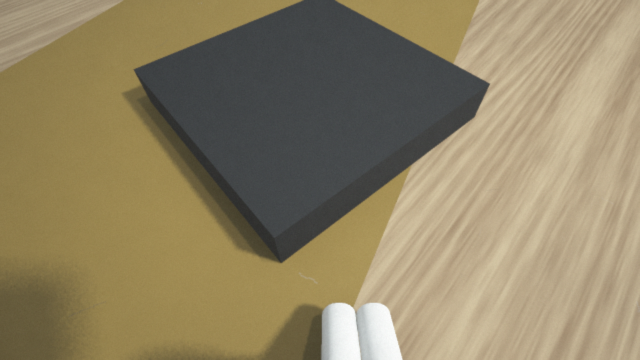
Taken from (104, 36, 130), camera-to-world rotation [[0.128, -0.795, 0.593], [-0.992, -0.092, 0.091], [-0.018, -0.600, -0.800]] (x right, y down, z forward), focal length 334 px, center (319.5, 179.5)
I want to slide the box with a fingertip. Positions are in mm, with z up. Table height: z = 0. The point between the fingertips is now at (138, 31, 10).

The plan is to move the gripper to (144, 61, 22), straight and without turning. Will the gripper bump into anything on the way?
No

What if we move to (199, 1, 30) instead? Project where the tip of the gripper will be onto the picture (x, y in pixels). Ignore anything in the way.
(443, 149)

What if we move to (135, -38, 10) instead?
(567, 347)

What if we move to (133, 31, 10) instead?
(354, 326)

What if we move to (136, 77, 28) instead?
(210, 283)
